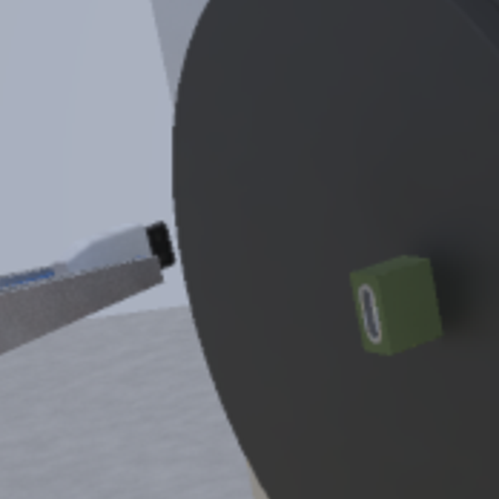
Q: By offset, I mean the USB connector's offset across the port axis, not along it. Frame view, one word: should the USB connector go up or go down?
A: down
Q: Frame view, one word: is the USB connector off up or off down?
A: up
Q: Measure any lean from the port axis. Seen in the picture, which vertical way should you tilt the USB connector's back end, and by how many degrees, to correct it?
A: Up, 4°
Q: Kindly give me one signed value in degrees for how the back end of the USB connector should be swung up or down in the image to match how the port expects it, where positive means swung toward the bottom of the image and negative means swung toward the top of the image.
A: -4°
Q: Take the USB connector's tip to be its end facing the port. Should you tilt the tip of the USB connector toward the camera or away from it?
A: toward
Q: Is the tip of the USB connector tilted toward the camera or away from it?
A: away
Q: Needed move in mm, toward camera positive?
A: 31.5 mm
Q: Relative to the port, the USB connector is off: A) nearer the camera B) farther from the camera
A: B
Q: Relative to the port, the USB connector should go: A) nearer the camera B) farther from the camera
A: A
